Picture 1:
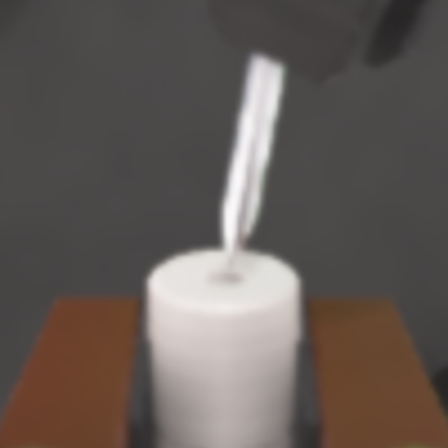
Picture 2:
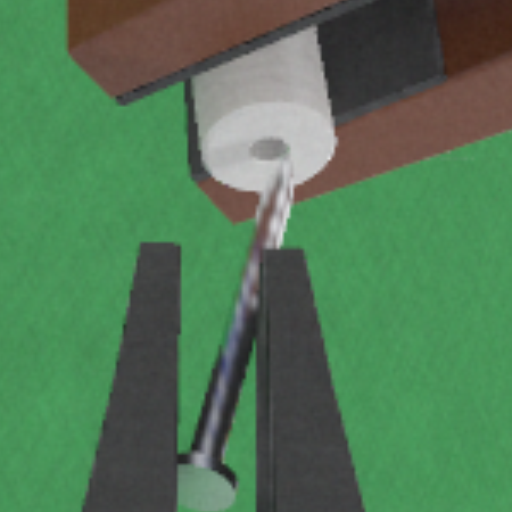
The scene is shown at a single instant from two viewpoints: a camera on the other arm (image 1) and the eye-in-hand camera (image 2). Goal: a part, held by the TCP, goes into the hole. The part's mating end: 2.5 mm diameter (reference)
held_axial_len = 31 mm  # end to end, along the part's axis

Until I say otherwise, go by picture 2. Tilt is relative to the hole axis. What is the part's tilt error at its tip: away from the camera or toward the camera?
The tip is off by 3° away from the camera.

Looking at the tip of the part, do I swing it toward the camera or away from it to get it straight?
Toward

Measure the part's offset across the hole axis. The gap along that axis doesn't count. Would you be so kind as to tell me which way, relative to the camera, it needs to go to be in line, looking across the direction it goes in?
Away from the camera

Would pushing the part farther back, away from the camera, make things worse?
No

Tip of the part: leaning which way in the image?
Right
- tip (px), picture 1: (230, 265)
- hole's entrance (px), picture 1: (223, 276)
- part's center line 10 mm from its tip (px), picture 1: (255, 128)
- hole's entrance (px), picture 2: (269, 151)
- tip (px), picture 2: (288, 155)
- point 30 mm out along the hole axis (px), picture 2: (320, 475)
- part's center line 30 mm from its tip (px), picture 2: (201, 471)
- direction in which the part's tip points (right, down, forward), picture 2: [0.24, -0.62, 0.75]
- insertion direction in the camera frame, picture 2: [-0.09, -0.64, 0.76]
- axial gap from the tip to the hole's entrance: 1.7 mm
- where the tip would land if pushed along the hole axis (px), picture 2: (285, 139)
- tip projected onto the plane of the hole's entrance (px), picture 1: (230, 286)

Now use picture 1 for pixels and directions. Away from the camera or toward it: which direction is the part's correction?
Away from the camera.

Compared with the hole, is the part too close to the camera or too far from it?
Too close
